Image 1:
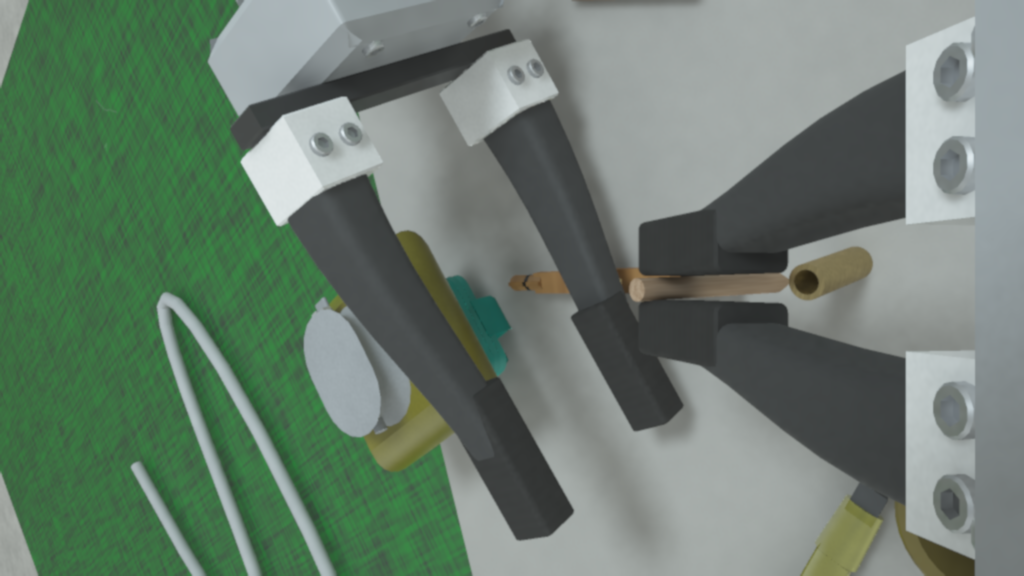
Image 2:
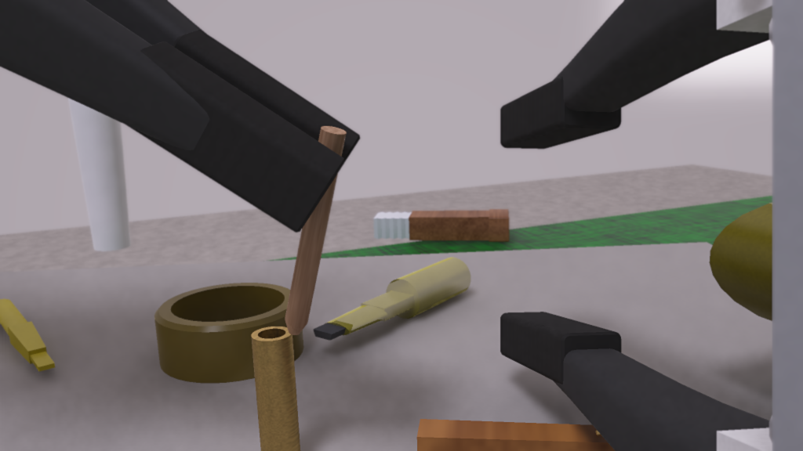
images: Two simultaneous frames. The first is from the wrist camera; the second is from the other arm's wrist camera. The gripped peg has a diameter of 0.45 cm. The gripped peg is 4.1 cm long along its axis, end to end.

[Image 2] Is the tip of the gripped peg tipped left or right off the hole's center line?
Left

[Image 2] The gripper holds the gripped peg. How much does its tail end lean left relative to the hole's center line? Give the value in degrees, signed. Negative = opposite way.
-13

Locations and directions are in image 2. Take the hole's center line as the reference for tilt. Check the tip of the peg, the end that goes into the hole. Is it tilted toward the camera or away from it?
Away from it

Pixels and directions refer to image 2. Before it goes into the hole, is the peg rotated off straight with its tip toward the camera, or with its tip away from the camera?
It's rotated with its tip away from the camera.

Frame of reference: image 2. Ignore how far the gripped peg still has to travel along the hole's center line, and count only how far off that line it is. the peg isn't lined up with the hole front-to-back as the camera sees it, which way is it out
forward, toward the camera

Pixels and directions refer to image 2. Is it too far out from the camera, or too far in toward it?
Too far in toward the camera, 2 mm.
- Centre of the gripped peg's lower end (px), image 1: (785, 281)
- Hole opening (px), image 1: (806, 282)
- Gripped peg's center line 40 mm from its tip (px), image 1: (641, 289)
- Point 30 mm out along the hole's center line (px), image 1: (738, 308)
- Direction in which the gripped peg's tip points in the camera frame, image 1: [0.85, -0.04, 0.53]
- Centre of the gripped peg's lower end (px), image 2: (294, 332)
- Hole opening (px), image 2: (271, 333)
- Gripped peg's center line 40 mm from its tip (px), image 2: (332, 136)
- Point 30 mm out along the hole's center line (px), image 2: (260, 181)
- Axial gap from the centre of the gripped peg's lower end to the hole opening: 0 mm
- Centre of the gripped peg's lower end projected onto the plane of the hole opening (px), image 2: (294, 334)
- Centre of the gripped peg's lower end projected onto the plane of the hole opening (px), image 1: (785, 281)

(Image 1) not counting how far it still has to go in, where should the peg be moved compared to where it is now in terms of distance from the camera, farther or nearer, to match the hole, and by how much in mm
nearer, 4 mm

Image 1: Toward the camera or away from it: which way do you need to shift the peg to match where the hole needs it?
Toward
